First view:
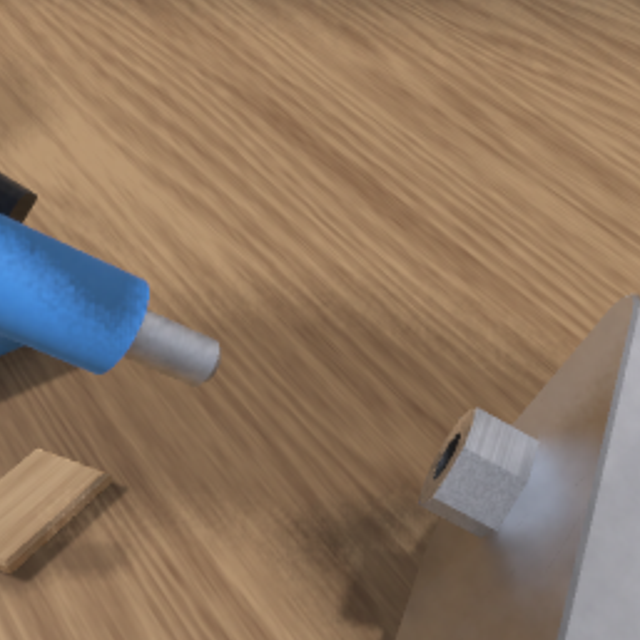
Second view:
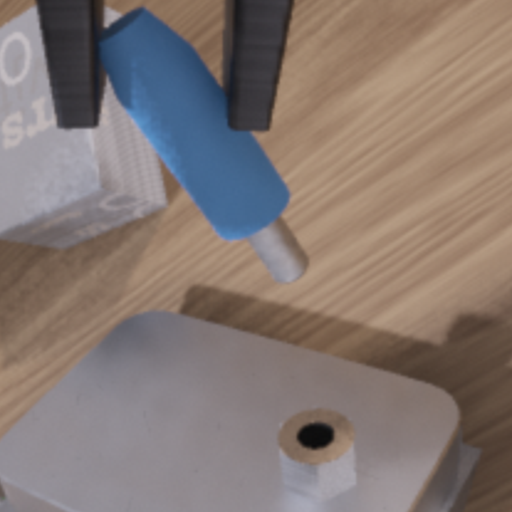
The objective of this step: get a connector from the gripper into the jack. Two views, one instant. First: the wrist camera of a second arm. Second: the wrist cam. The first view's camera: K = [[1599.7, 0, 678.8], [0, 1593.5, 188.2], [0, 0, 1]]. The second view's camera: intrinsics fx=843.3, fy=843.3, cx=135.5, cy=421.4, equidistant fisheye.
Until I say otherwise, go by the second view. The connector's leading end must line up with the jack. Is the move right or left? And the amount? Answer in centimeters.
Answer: right, 0.02 cm
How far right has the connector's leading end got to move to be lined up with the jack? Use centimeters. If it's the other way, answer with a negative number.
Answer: 0.02
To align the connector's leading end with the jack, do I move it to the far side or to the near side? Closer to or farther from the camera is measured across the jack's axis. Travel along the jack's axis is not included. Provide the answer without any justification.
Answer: near side
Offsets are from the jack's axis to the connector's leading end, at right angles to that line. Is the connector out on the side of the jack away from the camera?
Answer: Yes
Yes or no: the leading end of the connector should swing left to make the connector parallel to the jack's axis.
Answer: yes
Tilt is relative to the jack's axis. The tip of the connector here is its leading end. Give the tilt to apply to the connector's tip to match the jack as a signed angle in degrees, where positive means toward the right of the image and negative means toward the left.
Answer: -22°
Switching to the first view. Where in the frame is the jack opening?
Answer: x=447, y=455
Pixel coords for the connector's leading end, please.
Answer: x=211, y=366
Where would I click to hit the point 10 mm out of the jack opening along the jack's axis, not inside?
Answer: x=369, y=413
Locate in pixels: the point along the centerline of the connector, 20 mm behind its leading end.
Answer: x=40, y=291
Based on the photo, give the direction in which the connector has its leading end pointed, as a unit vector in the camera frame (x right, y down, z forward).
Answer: [0.70, 0.44, 0.57]
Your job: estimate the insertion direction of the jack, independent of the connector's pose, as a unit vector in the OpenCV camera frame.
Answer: [0.83, 0.51, 0.22]
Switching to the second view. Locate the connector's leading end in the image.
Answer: x=294, y=272
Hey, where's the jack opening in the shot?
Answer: x=316, y=435
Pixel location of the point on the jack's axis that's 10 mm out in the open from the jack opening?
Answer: x=310, y=386
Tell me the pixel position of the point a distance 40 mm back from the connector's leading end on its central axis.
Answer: x=121, y=27
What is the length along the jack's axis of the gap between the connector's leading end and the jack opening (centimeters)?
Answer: 2.74 cm
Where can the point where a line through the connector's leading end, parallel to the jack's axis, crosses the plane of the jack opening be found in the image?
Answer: x=313, y=419
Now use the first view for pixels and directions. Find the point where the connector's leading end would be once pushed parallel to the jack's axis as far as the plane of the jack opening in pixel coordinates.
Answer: x=431, y=483
